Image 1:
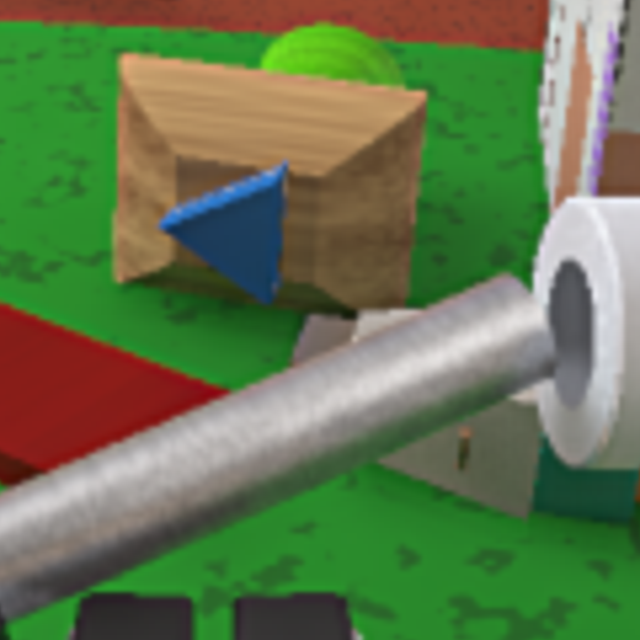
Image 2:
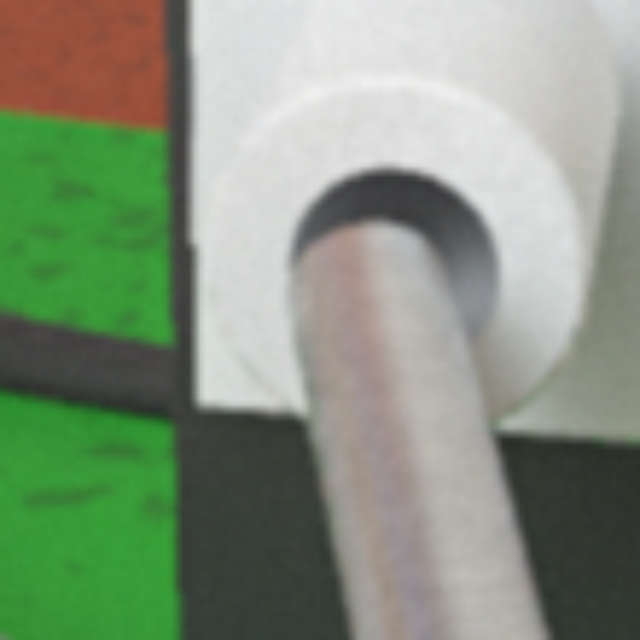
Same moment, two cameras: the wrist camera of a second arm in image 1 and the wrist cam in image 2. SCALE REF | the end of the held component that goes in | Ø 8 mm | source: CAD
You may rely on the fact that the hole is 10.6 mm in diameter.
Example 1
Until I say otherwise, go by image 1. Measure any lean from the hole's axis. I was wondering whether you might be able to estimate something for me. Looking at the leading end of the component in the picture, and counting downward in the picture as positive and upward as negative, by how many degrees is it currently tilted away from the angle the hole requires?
-22°

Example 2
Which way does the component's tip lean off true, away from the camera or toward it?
Away

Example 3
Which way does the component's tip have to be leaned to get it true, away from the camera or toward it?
Toward

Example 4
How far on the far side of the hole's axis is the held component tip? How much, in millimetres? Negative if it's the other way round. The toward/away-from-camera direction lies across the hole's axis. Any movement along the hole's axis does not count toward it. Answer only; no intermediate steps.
0.9

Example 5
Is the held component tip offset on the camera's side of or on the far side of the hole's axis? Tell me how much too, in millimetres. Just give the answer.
Far side, 0.9 mm
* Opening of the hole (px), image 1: (570, 333)
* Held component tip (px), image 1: (524, 327)
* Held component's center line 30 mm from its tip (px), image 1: (132, 503)
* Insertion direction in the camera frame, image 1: [0.99, 0.00, 0.11]
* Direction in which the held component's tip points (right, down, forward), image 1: [0.90, -0.37, 0.24]
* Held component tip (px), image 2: (366, 293)
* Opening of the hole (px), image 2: (394, 271)
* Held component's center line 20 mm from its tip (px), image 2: (436, 579)
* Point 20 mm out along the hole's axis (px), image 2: (336, 442)
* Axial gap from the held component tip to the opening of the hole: 3.0 mm
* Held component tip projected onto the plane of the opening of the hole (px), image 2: (374, 269)
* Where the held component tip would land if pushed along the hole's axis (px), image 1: (566, 326)
